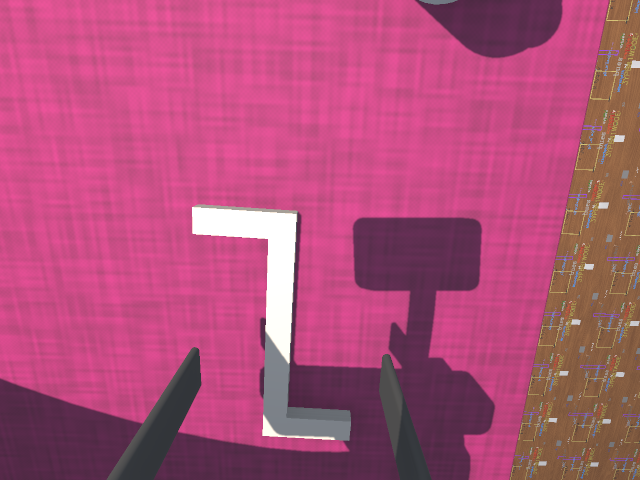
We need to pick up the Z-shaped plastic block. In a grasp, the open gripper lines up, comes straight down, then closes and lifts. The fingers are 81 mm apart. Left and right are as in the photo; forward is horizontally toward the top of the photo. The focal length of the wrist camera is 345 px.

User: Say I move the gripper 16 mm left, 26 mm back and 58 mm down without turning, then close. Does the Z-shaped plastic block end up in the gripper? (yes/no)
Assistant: no

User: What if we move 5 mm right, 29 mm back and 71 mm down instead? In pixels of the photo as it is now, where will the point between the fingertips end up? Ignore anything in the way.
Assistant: (307, 341)

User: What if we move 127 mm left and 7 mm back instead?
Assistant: (14, 383)

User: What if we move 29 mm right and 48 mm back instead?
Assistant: (352, 456)

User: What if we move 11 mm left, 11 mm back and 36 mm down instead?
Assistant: (277, 346)
